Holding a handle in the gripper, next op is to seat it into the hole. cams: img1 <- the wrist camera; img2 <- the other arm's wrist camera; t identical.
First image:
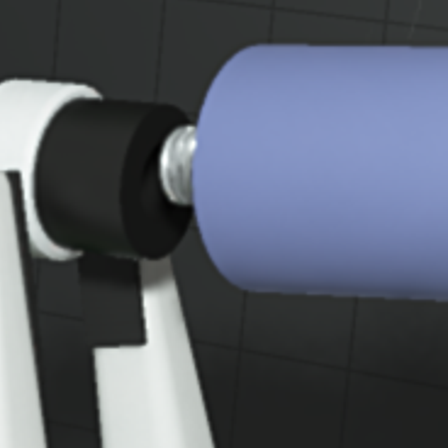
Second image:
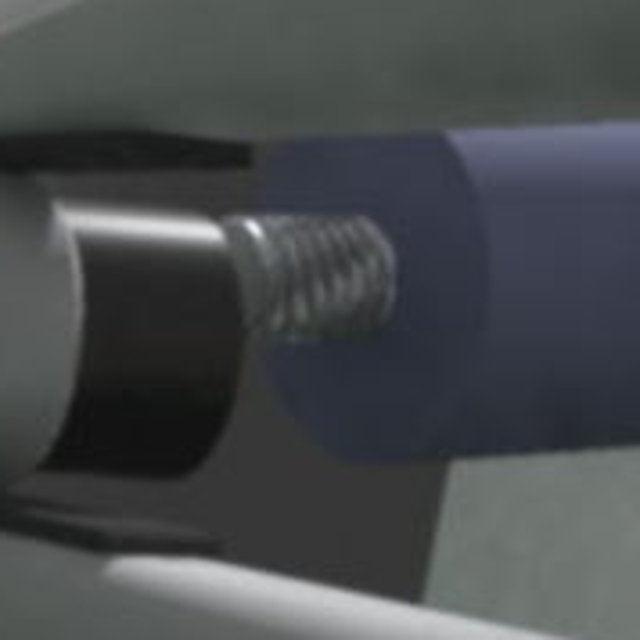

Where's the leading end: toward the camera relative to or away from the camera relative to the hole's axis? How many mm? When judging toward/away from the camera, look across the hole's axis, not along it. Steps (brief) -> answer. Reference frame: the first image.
The first image: leading end at x=182, y=165, hole at x=161, y=182
The second image: leading end at x=230, y=279, hole at x=173, y=346
Let g be the gap along the axis, d the offset away from the first image's camera, and s the offset downward in the first image
s ≈ -2.4 mm
In the first image it looks 2.3 mm out along the axis: 0.87 g + 0.5 d = 2.3
In the second image it looks -5.5 mm across the axis (down is positive): 0.99 d - 0.15 s = -5.5
Solving: g = 6.0 mm, d = -5.9 mm
Final answer: Toward, 5.9 mm

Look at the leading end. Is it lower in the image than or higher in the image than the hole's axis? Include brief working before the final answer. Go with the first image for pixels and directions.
Leading end at x=182, y=165, hole at x=161, y=182
Gap along the axis ≈ 6.0 mm
Pushed straight in, it lands at x=140, y=161
Its miss has a component of 18.7 px up in the image
Scale that way ≈ 7.81 px/mm
Offset = 18.7 / 7.81 = 2.4 mm
Final answer: Higher

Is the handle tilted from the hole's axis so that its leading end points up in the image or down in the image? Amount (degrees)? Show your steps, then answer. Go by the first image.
Leading end at x=182, y=165
30 mm back along its center line: x=395, y=172
If it were straight, that would be at x=405, y=189
The difference has a component of 15.8 px up in the image
At about 8.6 px/mm, that's 15.8 / 8.6 = 1.8 mm
Its back end leans asin(1.8 / 30) = 3° that way, so its leading end points down in the image
Final answer: Down, 3°

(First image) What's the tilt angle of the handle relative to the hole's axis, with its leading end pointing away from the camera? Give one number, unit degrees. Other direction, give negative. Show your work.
If it were straight, the handle would be seen about 61° from end-on
It's seen about 55° from end-on
Its back end leans 61 - 55 = 6° toward the camera, so its leading end points away from the camera
Final answer: 6
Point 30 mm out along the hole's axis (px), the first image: x=375, y=206
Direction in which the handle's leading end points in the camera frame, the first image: [-0.88, -0.01, 0.48]
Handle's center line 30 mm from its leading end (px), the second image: x=551, y=275
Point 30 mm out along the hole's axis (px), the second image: x=523, y=376
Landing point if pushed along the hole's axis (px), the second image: x=159, y=273
